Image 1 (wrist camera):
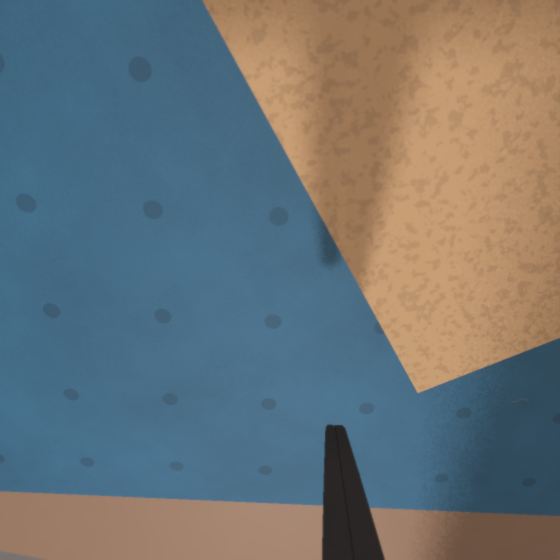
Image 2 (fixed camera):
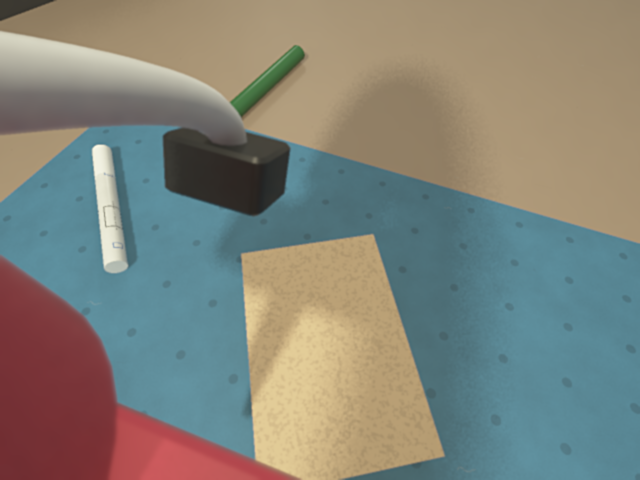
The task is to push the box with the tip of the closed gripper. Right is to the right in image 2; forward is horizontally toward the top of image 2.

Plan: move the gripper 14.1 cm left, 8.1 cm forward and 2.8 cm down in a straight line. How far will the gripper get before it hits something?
All the way
